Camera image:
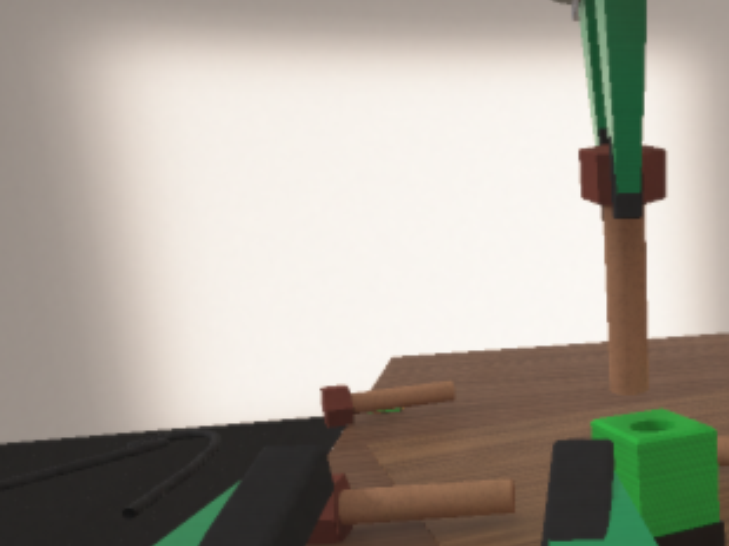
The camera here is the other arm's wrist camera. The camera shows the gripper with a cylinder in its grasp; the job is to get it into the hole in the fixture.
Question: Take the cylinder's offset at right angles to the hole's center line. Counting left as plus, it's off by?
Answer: 8 mm

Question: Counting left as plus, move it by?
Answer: -8 mm

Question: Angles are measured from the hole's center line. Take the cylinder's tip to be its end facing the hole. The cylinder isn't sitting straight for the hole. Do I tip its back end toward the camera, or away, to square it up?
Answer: Away
